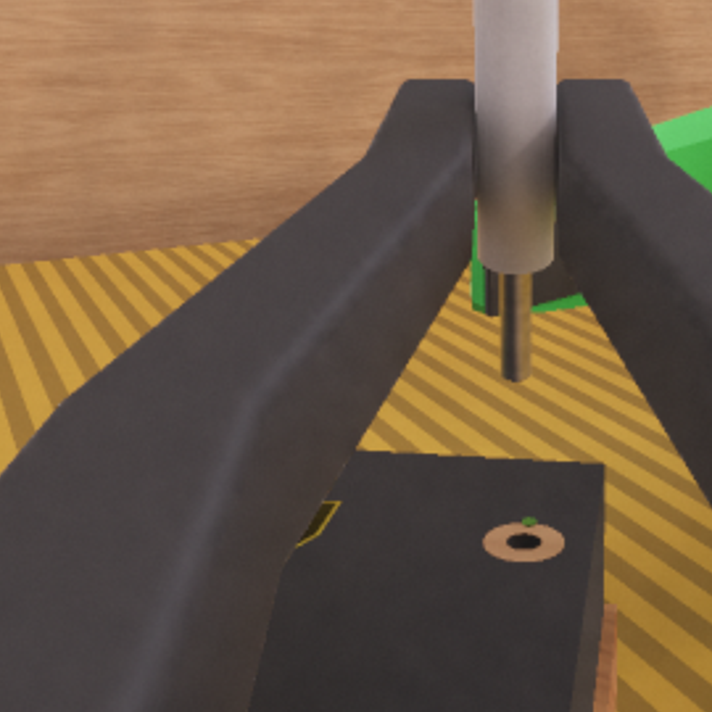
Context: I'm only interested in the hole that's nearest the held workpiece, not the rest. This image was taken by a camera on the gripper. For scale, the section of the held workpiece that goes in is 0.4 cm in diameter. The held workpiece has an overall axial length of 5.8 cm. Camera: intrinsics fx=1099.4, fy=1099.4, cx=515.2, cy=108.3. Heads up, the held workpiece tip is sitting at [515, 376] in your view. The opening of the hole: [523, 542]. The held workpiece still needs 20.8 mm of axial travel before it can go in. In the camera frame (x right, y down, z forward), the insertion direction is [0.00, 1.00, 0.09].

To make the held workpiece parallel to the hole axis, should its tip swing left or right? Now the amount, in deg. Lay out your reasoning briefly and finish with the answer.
Tip at [515, 376]
30 mm back along its center line: [515, 166]
If it were straight, that would be at [515, 145]
The difference has a component of 0.2 px right
At about 8.16 px/mm, that's 0.2 / 8.16 = 0.0 mm
Its top leans asin(0.0 / 30) = 0° that way
Answer: 0°
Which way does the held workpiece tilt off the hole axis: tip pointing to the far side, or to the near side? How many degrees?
Far side, 18°
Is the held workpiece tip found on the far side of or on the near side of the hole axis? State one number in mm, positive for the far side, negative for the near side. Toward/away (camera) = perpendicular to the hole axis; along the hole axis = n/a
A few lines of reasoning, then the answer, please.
Tip at [515, 376], hole at [523, 542]
Gap along the axis ≈ 20.8 mm
Pushed straight in, it lands at [515, 531]
Its miss has a component of 10.2 px to the far side
Scale that way ≈ 3.66 px/mm
Offset = 10.2 / 3.66 = 2.8 mm
Answer: +2.8
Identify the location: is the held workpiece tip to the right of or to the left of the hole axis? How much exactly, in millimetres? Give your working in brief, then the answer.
Tip at [515, 376], hole at [523, 542]
Gap along the axis ≈ 20.8 mm
Pushed straight in, it lands at [515, 531]
Its miss has a component of 8.2 px left
Scale that way ≈ 7.73 px/mm
Offset = 8.2 / 7.73 = 1.1 mm
Answer: Left, 1.1 mm
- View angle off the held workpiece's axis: 54°
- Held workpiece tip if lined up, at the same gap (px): [524, 383]
